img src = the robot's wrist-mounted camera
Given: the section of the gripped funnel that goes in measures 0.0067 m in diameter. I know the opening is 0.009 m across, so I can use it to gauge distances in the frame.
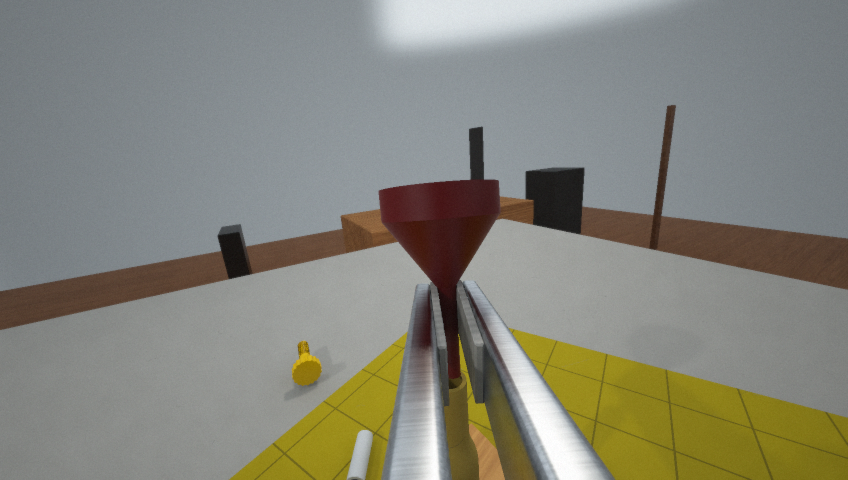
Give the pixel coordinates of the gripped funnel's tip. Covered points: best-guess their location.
[453, 374]
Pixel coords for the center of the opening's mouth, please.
[449, 379]
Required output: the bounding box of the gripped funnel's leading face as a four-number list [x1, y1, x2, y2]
[445, 370, 460, 378]
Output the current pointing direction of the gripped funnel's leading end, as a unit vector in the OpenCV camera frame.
[0.08, 0.99, 0.09]
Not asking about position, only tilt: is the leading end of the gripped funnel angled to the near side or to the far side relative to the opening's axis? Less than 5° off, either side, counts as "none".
near side
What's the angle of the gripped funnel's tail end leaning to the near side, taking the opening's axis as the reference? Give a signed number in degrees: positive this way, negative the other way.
-10
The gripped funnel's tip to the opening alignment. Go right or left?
left
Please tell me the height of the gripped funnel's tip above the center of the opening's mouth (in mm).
3.1 mm
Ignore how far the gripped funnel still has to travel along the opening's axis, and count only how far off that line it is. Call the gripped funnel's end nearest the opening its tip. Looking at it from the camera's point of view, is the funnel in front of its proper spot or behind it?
front
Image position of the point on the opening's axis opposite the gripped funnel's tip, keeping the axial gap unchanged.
[449, 372]
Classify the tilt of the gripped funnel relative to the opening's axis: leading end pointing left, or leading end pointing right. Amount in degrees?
right, 1°
